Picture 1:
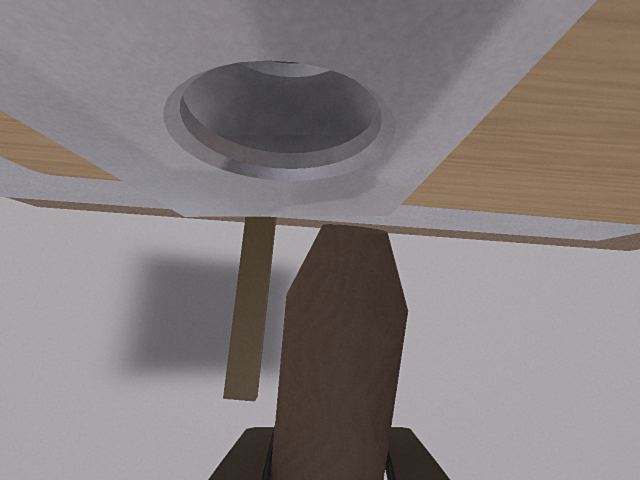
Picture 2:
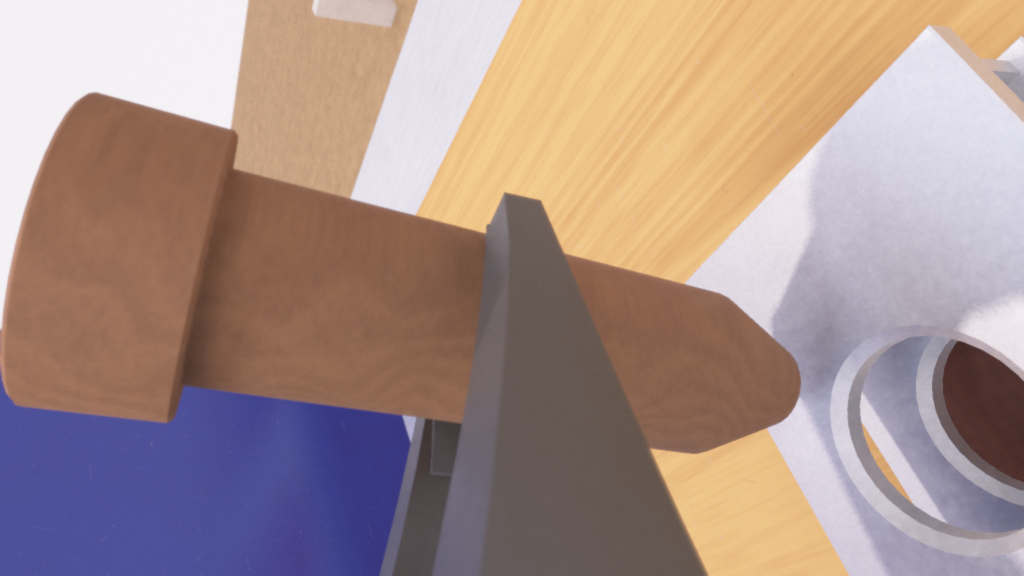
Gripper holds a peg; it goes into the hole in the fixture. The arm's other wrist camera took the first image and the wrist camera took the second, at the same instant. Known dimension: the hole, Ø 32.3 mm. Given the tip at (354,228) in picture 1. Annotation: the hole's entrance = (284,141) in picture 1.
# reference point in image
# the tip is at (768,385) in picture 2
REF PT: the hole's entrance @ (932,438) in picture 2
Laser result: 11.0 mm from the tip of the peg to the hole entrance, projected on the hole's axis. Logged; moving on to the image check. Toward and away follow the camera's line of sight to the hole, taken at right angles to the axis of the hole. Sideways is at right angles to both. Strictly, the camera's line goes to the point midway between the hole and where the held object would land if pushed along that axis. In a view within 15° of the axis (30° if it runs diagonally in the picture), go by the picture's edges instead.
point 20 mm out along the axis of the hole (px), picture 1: (282,260)
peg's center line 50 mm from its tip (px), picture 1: (331,430)
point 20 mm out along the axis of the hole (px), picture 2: (851,468)
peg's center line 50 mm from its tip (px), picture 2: (518,336)
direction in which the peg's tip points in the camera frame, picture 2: [0.90, 0.20, 0.38]
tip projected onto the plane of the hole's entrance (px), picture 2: (809,374)
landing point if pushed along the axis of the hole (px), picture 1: (353,181)
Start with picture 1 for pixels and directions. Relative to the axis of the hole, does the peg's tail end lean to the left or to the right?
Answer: left
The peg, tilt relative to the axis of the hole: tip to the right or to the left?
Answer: right
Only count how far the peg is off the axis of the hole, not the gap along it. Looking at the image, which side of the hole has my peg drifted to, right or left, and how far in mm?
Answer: Right, 13.3 mm
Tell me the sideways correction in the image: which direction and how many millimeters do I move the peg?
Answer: Left, 13.3 mm
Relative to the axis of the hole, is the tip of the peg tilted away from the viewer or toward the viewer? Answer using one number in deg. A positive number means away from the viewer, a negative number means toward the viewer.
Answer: -17.7
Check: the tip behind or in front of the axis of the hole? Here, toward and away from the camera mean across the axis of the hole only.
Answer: behind
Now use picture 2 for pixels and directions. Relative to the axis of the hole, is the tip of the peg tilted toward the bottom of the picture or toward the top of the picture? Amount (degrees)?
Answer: down, 18.6°
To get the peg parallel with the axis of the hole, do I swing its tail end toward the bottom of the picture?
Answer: yes
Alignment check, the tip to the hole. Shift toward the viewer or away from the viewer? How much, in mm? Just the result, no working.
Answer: toward, 17.0 mm
